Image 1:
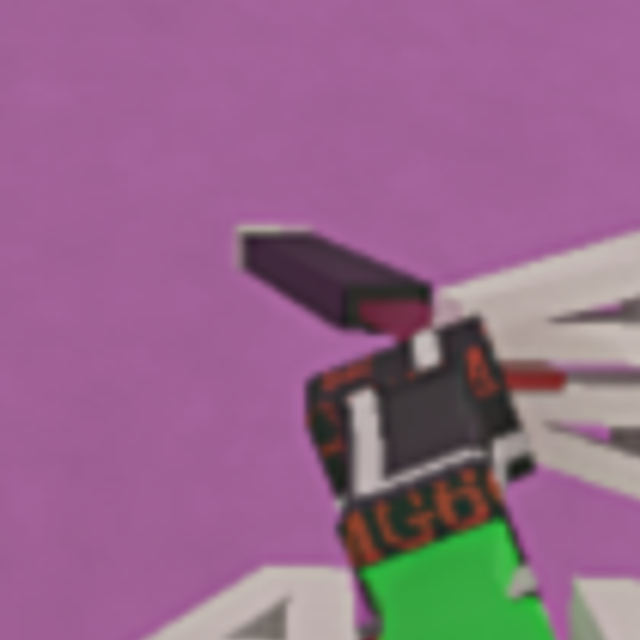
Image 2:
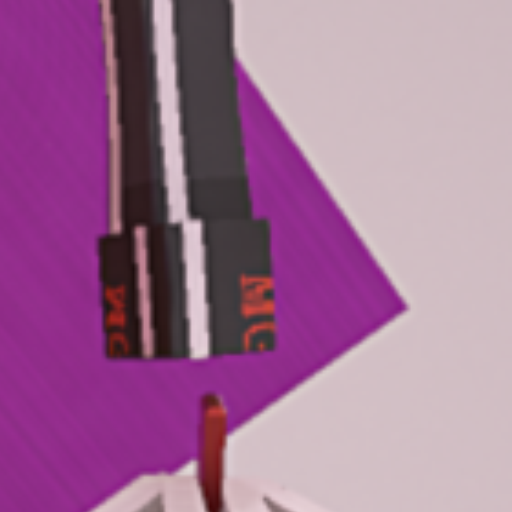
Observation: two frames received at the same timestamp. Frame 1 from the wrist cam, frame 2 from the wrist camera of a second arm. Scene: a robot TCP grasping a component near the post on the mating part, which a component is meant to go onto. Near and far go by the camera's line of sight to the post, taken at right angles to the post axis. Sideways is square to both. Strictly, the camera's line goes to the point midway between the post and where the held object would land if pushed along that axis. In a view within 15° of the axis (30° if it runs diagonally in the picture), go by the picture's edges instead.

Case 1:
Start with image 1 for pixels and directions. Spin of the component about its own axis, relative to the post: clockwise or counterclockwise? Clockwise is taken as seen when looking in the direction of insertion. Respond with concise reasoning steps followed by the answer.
Across its leading end, its midline runs from (325, 439) to (503, 372)
Matched to the post, that would run from (319, 402) to (508, 409)
So it's rolled about 23° counterclockwise
=> Counterclockwise
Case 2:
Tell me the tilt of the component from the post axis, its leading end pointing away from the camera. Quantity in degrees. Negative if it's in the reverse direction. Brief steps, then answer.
Leading end at (414, 406)
50 mm back along its center line: (444, 596)
If it were straight, that would be at (582, 522)
The difference has a component of 73.4 px toward the camera
At about 15.0 px/mm, that's 73.4 / 15.0 = 4.9 mm
Its tail end leans asin(4.9 / 50) = 6° that way, so its leading end points away from the camera
=> 6
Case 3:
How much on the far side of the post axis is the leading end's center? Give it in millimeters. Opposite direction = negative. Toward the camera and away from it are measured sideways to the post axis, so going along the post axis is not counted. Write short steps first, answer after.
Image 1: leading end at (414, 406), post at (529, 383)
Image 2: leading end at (188, 355), post at (213, 400)
Let g be the gap along the axis, d the offset away from image 1's camera, and s the offset downward in image 1
s ≈ 6.6 mm
In image 1 it looks -7.7 mm out along the axis: 0.29 g + 0.95 d - 0.05 s = -7.7
In image 2 it looks 4.3 mm out along the axis: 0.97 g - 0.21 d + 0.09 s = 4.3
Solving: g = 2.0 mm, d = -8.4 mm
=> -8.4
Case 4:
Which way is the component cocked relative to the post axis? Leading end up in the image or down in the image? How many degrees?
Up, 10°
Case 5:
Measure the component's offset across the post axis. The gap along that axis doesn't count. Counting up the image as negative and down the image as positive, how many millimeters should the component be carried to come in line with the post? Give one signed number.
-6.6 mm
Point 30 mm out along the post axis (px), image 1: (637, 439)
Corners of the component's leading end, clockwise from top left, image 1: (301, 378), (480, 310), (526, 433), (349, 499)
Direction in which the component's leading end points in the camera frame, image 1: [0.02, -0.34, 0.94]
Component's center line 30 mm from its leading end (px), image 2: (167, 38)
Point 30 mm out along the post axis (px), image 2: (232, 53)
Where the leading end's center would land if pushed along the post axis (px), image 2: (187, 375)
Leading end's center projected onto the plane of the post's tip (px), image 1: (409, 402)
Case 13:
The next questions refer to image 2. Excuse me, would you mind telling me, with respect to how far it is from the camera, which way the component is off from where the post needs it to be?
Too far from the camera
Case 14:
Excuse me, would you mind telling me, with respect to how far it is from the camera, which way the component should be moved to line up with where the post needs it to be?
Nearer the camera
